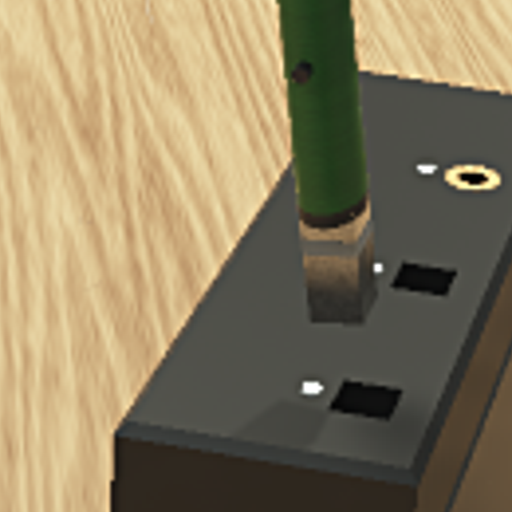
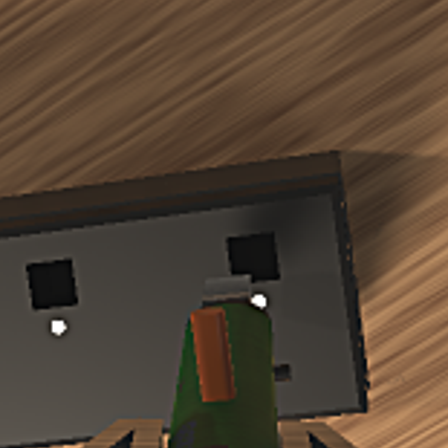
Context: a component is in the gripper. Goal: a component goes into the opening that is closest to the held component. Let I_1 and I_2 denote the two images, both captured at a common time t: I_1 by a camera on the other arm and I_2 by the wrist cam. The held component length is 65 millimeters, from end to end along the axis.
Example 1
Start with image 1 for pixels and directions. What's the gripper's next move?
Swing the component's rear end 8 deg right, pivoting on its tip. Move the component 3 mm right and 4 mm toward the camera. Then slide it straight in.
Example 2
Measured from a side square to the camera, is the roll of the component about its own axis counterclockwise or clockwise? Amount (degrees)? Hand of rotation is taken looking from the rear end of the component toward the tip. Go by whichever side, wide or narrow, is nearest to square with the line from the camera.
Hard to tell from this view: somewhere between 30 deg clockwise and 3 deg counterclockwise. A closer look or another angle would help.
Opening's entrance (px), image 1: [366, 399]
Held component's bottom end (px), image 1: [344, 310]
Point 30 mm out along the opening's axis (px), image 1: [382, 156]
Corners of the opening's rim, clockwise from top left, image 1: [343, 379], [403, 389], [389, 420], [327, 410]
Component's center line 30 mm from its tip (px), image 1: [320, 63]
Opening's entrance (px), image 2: [253, 258]
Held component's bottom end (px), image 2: [230, 297]
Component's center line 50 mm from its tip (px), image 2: [222, 443]
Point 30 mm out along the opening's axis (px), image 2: [237, 292]
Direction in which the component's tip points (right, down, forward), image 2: [0.06, -0.24, 0.97]
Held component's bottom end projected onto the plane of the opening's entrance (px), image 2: [235, 287]
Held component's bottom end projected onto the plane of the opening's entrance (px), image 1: [339, 380]
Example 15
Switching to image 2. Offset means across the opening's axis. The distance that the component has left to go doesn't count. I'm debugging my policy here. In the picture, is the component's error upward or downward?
Downward
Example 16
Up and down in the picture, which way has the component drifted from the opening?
Down
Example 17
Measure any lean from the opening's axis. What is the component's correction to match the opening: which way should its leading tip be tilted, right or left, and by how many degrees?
Right, 4 degrees
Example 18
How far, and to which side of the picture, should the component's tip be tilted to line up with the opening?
4° to the right
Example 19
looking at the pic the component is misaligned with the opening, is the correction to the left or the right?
to the right
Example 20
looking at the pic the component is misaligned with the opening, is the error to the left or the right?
to the left
